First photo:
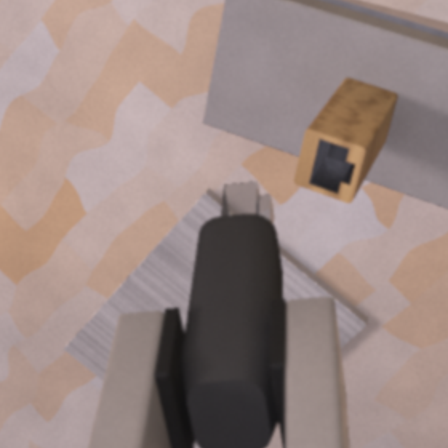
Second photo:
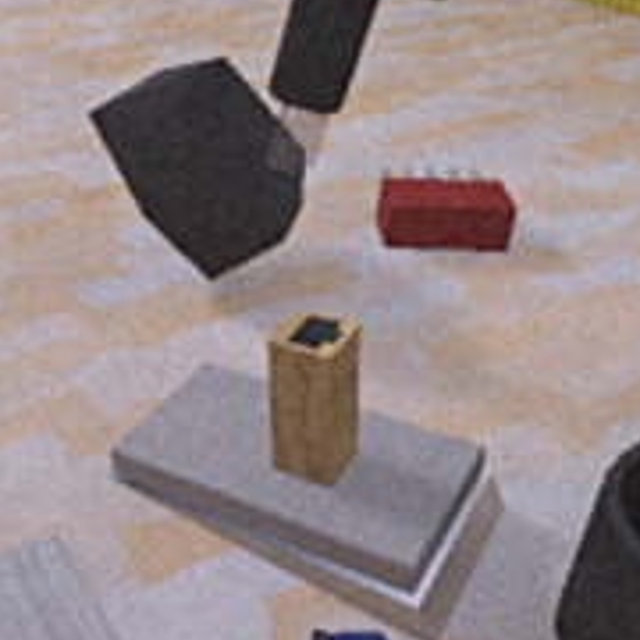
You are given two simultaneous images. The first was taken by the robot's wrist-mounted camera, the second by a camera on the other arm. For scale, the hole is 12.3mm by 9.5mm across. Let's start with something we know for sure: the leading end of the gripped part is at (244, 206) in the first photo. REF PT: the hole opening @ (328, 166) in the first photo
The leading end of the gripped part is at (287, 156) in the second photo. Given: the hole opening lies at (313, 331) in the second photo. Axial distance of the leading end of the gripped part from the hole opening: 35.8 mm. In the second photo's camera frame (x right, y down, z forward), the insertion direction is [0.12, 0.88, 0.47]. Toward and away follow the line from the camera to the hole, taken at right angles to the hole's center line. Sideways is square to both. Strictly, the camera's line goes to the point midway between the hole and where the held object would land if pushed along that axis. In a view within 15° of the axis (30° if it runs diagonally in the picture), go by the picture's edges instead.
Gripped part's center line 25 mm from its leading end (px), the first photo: (238, 290)
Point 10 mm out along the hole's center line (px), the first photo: (316, 186)
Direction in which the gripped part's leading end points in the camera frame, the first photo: [0.03, -0.42, 0.91]
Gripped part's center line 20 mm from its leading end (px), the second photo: (315, 65)
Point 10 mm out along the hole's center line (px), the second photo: (313, 289)
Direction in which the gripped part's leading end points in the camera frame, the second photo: [-0.13, 0.74, 0.66]
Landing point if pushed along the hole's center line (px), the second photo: (291, 310)
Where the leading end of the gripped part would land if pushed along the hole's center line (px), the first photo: (300, 133)
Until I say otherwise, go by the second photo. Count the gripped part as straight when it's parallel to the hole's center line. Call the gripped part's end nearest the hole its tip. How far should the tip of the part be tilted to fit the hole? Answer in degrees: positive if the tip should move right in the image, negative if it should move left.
+16°
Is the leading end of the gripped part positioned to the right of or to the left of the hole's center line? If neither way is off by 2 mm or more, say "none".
Left
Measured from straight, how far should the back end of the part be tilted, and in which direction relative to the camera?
11°, away from the camera
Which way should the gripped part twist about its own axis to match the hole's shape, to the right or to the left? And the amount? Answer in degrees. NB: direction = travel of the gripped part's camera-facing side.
18° left
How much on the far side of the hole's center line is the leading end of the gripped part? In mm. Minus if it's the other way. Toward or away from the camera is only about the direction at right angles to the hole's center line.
9
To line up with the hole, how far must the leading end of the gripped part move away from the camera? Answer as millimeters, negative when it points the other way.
-9
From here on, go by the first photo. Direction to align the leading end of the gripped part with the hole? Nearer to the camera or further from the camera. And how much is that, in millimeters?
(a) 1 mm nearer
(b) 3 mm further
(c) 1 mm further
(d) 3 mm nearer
b
